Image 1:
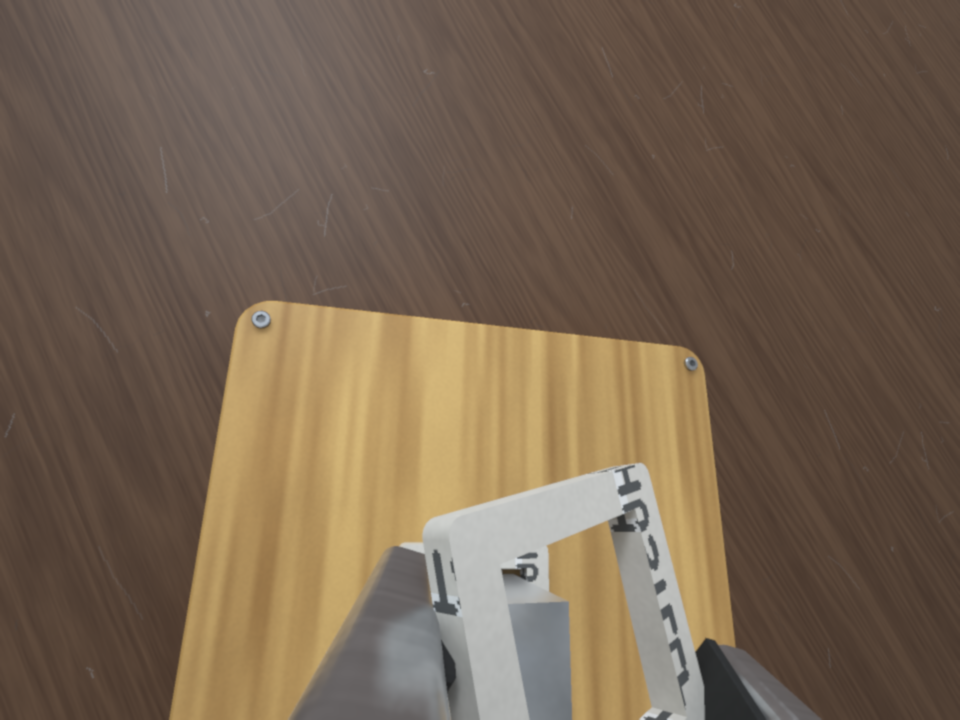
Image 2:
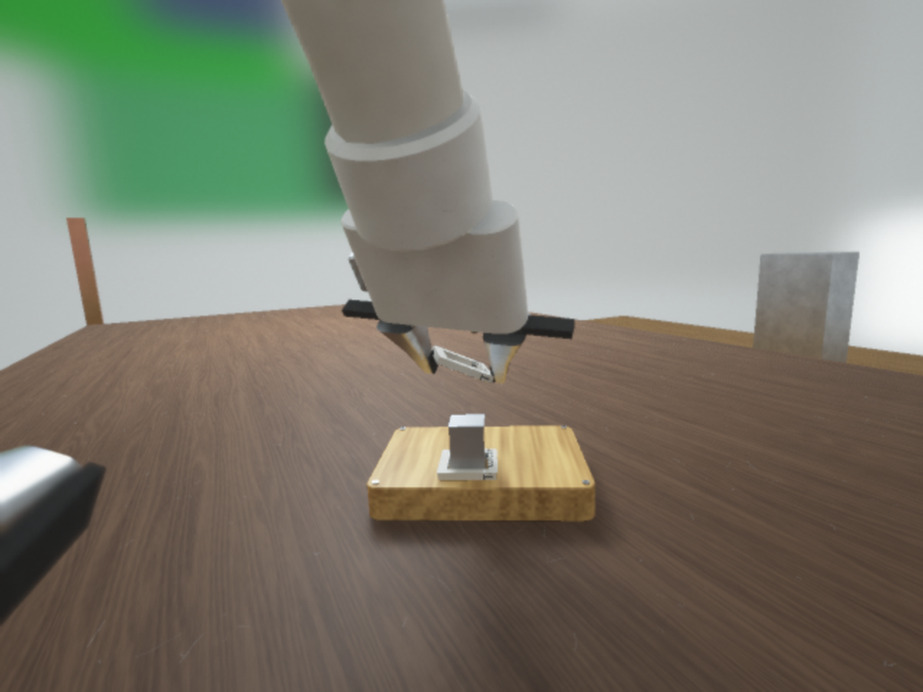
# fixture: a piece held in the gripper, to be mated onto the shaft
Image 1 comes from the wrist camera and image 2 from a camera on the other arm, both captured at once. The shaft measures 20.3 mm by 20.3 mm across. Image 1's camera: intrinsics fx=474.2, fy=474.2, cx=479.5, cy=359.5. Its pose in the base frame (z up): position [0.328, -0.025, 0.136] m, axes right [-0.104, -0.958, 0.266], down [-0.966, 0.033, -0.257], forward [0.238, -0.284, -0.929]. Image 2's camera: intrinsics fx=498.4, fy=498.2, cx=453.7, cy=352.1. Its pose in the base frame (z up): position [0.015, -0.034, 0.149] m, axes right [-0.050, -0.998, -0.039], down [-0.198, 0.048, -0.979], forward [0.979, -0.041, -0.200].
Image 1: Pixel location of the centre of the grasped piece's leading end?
(570, 642)
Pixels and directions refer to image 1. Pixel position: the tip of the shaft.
(514, 670)
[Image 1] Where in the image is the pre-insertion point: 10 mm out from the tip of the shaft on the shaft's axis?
(537, 694)
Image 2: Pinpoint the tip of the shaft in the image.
(467, 420)
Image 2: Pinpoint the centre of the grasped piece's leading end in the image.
(460, 367)
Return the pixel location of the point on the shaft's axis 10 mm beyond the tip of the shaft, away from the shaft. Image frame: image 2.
(466, 404)
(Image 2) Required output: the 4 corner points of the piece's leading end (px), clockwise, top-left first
(431, 351), (480, 370), (492, 384), (437, 364)
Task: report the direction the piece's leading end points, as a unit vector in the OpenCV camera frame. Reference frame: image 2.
[-0.38, 0.92, 0.14]
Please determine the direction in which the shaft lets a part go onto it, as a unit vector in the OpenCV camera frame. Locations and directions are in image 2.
[0.04, 0.98, 0.20]
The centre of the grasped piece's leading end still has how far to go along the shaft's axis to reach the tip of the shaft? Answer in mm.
29.5 mm
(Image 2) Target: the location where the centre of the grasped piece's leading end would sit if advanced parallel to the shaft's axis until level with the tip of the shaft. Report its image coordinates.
(461, 413)
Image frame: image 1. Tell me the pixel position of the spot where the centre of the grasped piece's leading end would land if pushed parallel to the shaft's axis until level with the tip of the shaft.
(494, 591)
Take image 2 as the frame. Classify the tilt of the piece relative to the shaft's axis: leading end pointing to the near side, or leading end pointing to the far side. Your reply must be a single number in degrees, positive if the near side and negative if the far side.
+3
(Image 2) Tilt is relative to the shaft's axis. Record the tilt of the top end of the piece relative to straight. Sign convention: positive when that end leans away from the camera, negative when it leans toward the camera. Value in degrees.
3°
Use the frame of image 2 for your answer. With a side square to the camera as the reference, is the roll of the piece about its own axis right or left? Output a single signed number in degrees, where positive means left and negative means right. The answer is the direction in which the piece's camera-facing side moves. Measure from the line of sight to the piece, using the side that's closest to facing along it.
-13
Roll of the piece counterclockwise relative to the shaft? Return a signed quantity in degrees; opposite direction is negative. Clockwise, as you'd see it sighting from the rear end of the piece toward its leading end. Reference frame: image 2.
+13
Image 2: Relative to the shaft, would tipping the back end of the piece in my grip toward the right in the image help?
No
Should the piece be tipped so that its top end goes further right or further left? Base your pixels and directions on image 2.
left
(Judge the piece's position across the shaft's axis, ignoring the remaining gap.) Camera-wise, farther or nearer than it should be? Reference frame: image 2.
Farther
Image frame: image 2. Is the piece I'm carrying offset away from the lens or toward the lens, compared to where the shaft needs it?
It's offset away from the lens.
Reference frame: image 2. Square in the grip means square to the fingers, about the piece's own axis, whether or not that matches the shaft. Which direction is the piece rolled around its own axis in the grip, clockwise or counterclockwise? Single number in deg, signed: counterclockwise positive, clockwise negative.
+30
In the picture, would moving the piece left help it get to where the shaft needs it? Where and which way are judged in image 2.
No
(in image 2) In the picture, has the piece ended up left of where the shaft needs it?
Yes
